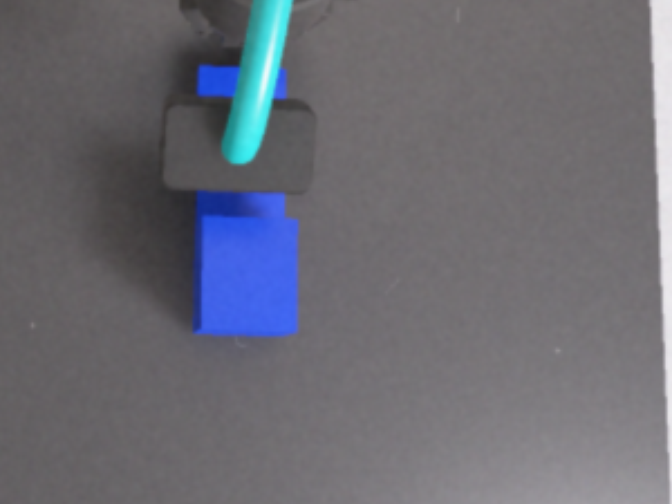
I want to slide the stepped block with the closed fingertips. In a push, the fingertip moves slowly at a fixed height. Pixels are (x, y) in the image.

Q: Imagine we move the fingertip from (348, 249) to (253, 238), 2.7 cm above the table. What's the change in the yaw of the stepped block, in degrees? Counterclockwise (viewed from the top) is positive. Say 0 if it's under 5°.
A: 0
